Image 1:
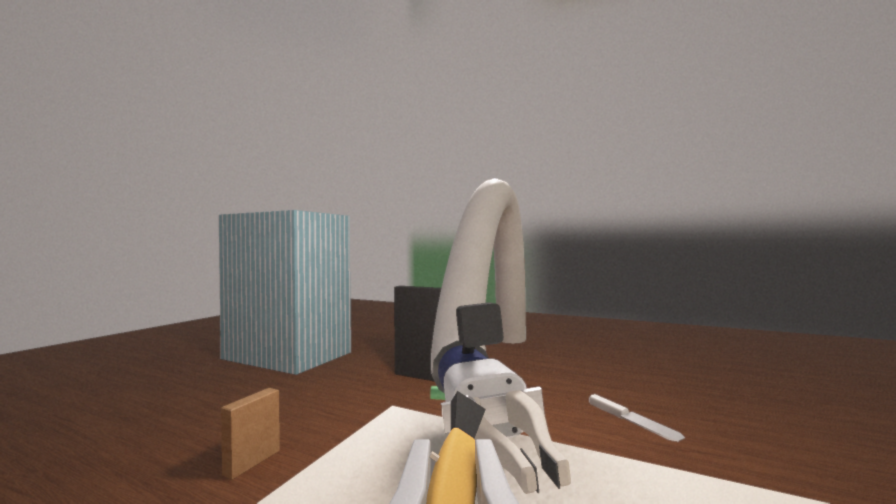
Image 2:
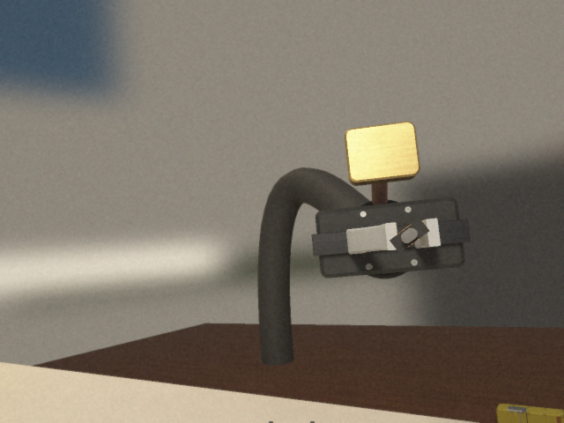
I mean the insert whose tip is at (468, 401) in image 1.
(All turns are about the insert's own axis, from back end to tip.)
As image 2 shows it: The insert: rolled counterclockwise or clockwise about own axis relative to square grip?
Counterclockwise
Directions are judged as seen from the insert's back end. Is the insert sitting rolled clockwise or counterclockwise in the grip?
Clockwise
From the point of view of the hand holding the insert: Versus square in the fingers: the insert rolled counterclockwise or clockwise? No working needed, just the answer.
Clockwise
